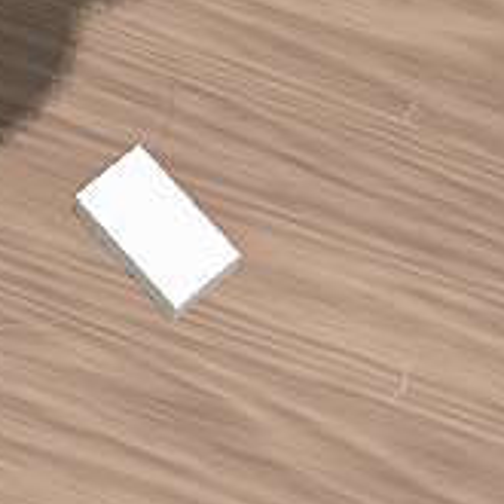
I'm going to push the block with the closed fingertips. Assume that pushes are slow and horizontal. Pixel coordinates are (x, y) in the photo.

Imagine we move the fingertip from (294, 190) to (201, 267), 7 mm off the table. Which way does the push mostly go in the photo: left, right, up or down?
left

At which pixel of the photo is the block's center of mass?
(156, 233)

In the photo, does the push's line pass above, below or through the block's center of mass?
Below it

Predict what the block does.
It slides, and turns clockwise by about 35° (seen from above).
